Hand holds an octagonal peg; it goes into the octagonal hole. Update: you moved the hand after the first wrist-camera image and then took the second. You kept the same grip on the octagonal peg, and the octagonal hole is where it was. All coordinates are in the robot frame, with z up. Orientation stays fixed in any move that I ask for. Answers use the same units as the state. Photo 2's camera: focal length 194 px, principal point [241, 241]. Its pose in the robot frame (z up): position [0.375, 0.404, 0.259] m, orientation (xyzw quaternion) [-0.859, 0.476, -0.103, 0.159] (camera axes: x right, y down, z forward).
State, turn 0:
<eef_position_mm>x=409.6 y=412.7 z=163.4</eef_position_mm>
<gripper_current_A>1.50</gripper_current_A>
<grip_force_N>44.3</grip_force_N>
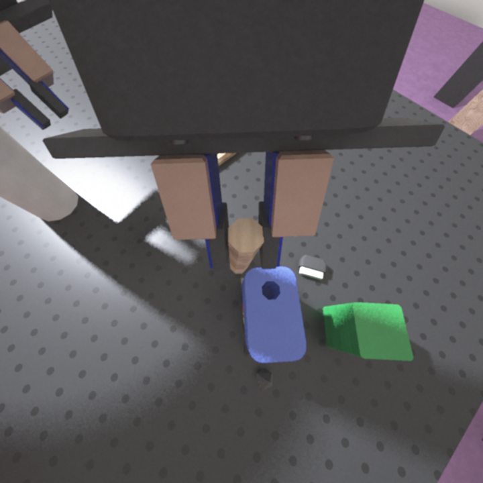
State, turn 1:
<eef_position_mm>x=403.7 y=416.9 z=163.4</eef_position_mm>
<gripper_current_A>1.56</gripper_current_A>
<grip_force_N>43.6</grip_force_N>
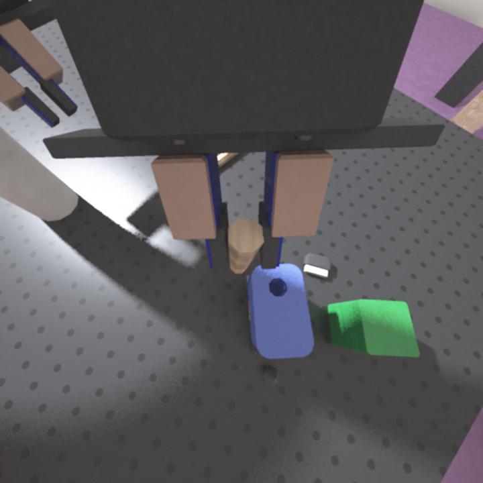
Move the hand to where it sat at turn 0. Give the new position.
x=409.6 y=412.7 z=163.4

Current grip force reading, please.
43.6 N
